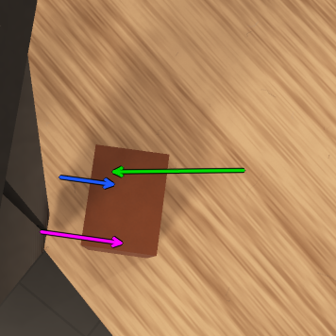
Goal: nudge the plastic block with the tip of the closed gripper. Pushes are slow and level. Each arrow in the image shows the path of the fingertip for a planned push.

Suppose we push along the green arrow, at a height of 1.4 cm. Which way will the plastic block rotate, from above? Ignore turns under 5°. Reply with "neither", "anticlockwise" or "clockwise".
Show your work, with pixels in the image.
The push goes from (243, 170) to (114, 171).
In the image, it goes mostly left.
The center of mass is at (124, 207).
The push's line passes above the center of mass.
Pushing left, above the center of mass, turns it counterclockwise.
Answer: anticlockwise
